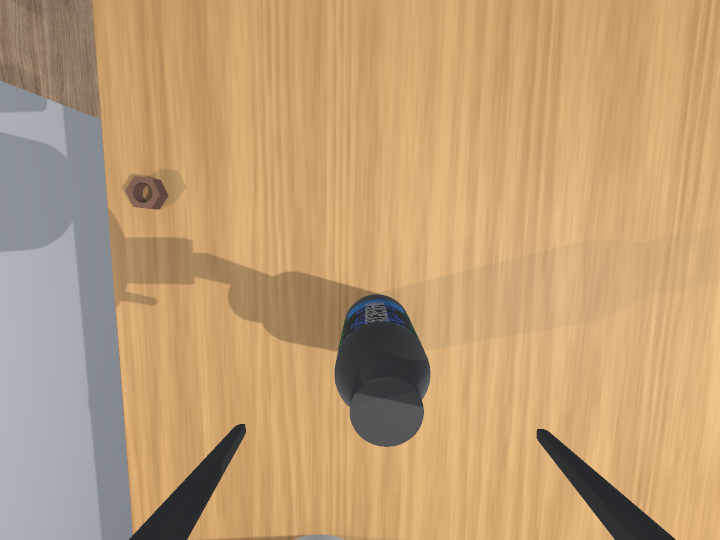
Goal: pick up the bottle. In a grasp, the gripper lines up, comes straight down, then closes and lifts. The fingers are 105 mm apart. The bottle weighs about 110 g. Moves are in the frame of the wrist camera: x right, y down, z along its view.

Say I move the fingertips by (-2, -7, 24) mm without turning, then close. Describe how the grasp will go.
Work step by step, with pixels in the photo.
Open fingertips: (258, 387) and (504, 391)
Their height above the table: 92 mm
Way in: clear.
The fingers overlap it by 19 mm from their tips.
Width at the pads: 27 mm
Once gripped, the pads press on it head-on.
Weight: about 110 g
Center of mass: (379, 352), 1 mm horizontally from the middle of where it's gripped
The pads can hold that.
Answer: It's held firmly, and lifts cleanly.

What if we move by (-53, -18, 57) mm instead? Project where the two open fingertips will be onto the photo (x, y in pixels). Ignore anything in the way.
(179, 346) and (380, 349)

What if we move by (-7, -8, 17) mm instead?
(242, 390) and (500, 394)
